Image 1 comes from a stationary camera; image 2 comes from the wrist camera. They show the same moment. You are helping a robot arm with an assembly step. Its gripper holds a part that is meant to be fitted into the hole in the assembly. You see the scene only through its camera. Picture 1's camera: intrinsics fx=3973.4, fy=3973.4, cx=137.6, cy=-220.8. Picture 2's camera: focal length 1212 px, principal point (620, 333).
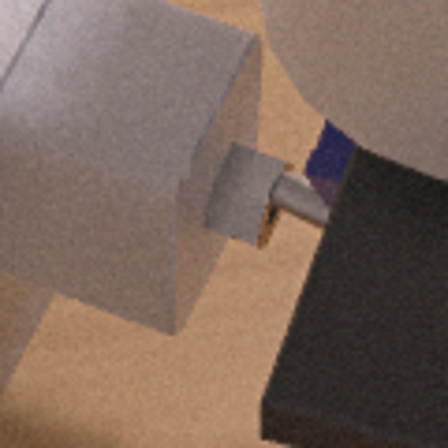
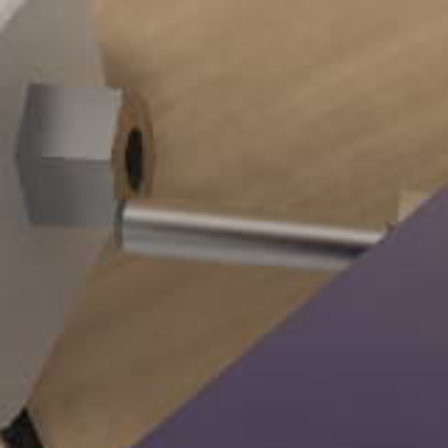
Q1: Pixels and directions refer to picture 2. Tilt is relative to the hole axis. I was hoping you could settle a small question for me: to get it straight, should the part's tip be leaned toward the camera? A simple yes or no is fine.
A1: No

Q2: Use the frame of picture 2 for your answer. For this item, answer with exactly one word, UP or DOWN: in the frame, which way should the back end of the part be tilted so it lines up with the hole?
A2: UP

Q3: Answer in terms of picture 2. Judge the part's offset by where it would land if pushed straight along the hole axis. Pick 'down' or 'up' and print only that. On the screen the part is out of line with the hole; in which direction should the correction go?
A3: up

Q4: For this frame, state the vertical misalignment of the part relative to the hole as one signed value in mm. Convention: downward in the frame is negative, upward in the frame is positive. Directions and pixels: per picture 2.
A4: -4.3 mm

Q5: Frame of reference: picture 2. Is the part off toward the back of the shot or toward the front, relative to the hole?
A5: Toward the front

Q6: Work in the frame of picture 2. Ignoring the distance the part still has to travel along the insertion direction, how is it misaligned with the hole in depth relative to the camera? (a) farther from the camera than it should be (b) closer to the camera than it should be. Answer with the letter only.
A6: b
